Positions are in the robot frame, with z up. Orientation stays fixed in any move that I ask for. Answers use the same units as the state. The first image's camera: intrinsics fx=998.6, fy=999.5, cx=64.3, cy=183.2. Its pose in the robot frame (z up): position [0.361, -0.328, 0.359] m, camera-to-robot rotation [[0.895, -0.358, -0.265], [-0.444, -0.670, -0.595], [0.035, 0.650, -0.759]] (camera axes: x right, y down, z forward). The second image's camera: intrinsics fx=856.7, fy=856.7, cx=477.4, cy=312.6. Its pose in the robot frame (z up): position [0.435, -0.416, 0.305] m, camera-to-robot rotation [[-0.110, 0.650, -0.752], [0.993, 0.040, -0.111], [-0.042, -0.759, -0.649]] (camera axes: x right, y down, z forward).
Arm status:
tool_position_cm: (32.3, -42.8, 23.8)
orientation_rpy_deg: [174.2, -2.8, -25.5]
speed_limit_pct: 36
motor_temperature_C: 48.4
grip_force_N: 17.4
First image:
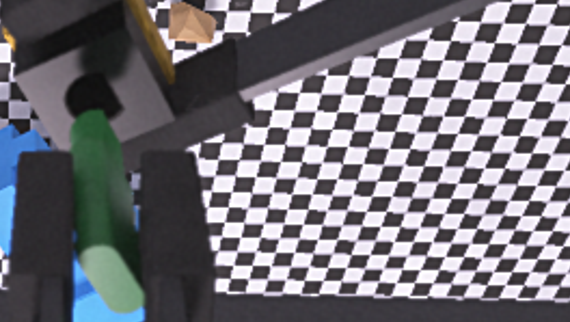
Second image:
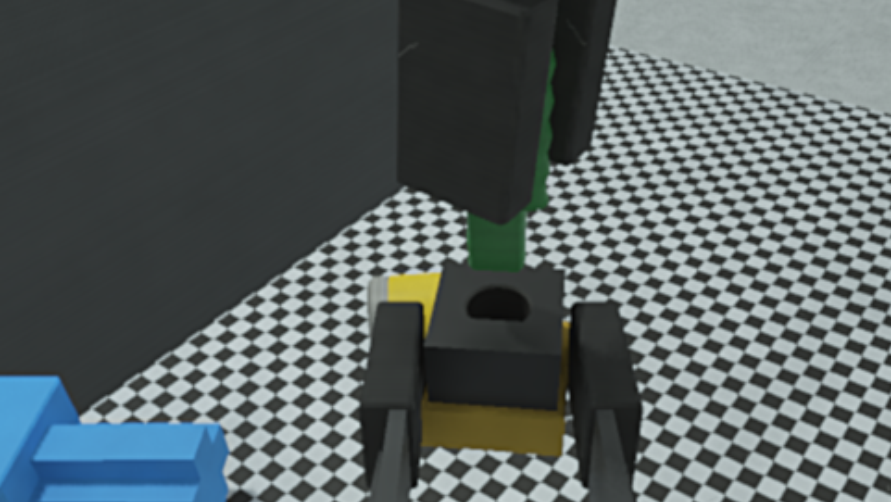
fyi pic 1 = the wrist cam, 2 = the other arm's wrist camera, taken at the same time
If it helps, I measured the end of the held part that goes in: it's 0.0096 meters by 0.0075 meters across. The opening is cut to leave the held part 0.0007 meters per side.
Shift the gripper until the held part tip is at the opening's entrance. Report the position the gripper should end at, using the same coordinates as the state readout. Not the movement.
(32.3, -42.8, 22.9)

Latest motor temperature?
48.4 C
